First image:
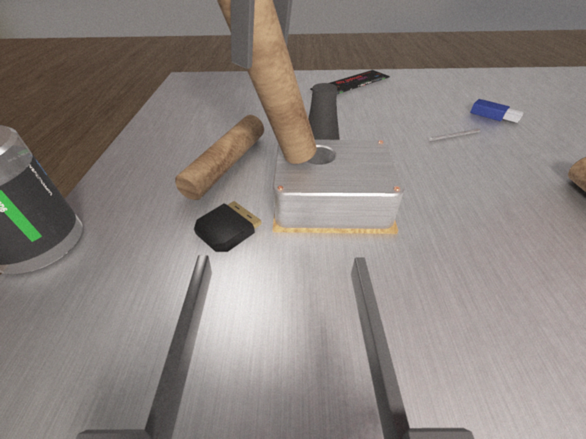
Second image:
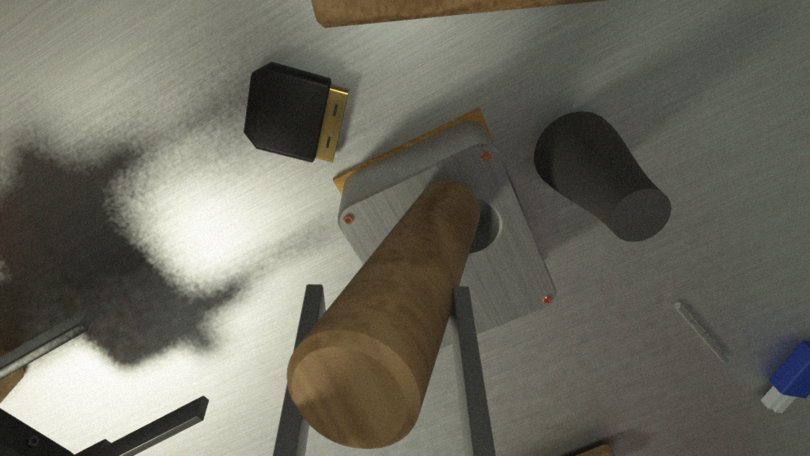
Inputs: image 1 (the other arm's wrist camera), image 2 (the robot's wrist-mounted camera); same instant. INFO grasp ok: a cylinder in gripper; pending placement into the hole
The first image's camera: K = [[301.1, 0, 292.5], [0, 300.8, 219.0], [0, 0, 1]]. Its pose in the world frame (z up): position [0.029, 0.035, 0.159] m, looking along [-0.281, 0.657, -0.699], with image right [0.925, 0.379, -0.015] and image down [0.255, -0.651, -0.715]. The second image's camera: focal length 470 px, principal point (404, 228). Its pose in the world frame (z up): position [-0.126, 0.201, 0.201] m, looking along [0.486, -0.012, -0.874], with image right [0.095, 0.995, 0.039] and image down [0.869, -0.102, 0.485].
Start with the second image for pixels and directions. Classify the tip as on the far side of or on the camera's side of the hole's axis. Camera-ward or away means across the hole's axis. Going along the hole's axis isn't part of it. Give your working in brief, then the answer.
The second image: tip at (448, 210), hole at (469, 228)
The first image: tip at (300, 153), hole at (318, 154)
Let g be the gap along the axis, d the offset away from the second image's camera, and s the offset to the right in the second image
s ≈ -5.9 mm
In the second image it looks -9.3 mm out along the axis: 0.51 g + 0.86 d + 0.03 s = -9.3
In the first image it looks 0.4 mm out along the axis: 0.85 g - 0.05 d + 0.53 s = 0.4
Solving: g = 3.4 mm, d = -12.6 mm
Final answer: camera's side
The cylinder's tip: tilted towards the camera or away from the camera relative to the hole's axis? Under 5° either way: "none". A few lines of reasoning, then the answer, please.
Tip at (448, 210)
50 mm back along its center line: (422, 259)
If it were straight, that would be at (468, 286)
The difference has a component of 33.0 px towards the camera
At about 2.79 px/mm, that's 33.0 / 2.79 = 11.8 mm
Its back end leans asin(11.8 / 50) = 14° that way, so its tip points away from the camera
Final answer: away
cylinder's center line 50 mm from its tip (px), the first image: (279, 93)
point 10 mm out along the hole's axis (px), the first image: (319, 142)
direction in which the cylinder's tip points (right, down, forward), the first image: [0.28, 0.55, 0.78]
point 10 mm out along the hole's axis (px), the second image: (473, 241)
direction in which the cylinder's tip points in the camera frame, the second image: [0.24, -0.32, 0.91]
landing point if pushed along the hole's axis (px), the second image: (447, 206)
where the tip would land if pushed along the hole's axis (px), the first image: (300, 157)
